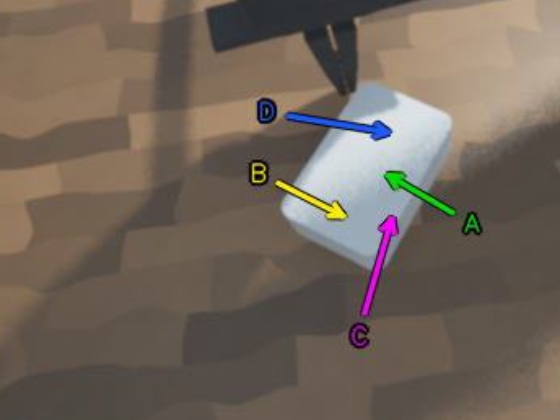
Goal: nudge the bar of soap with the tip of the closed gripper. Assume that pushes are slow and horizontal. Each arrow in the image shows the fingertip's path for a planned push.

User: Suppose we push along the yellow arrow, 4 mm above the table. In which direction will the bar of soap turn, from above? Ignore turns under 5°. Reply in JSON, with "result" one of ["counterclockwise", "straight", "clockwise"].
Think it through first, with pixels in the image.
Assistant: The push goes from (277, 182) to (343, 216).
In the image, it goes mostly right.
The center of mass is at (372, 173). Projected to the push's height, it's at (374, 179).
The push's line passes below the center of mass.
Pushing right, below the center of mass, turns it counterclockwise.
Answer: {"result": "counterclockwise"}
